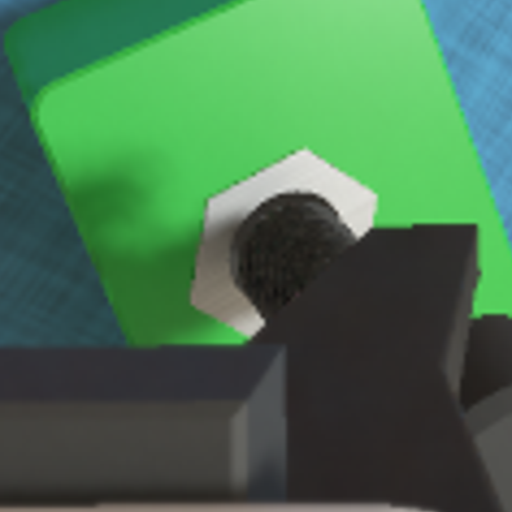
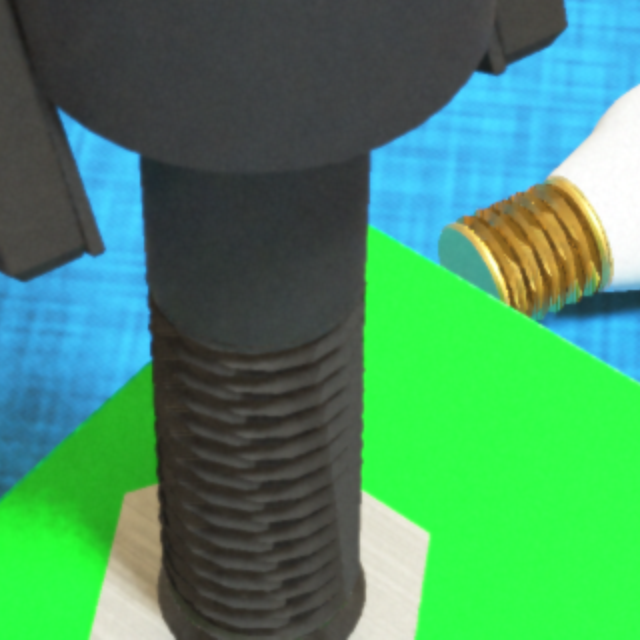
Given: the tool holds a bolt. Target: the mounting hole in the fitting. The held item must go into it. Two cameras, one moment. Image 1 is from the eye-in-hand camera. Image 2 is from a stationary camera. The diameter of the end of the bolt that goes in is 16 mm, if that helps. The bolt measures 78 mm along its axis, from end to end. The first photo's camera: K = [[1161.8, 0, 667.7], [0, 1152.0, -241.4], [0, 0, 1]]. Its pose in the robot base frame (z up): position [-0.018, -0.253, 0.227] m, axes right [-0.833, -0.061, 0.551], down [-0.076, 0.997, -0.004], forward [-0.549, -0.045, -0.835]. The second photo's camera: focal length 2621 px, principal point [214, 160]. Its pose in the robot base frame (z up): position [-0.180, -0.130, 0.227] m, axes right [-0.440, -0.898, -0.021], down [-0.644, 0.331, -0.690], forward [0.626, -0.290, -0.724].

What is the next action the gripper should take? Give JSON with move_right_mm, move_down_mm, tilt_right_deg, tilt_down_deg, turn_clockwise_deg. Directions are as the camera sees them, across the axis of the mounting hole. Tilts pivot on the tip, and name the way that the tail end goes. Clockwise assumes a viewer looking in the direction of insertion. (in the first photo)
{"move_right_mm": 0.1, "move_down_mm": 0.0, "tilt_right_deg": 0, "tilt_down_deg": 0, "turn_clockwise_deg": 0}
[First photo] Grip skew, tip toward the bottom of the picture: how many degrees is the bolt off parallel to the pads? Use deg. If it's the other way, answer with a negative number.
0
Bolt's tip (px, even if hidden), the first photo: [291, 253]
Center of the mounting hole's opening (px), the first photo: [287, 247]
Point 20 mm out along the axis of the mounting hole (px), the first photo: [328, 298]
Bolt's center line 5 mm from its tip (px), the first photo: [301, 265]
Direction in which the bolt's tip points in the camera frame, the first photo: [-0.55, 0.00, 0.83]
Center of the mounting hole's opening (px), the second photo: [261, 587]
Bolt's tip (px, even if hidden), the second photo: [260, 568]
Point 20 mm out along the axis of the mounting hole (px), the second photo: [259, 434]
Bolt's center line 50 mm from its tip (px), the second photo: [254, 132]
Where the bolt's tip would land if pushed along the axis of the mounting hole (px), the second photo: [261, 586]
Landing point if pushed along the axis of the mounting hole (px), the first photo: [287, 247]
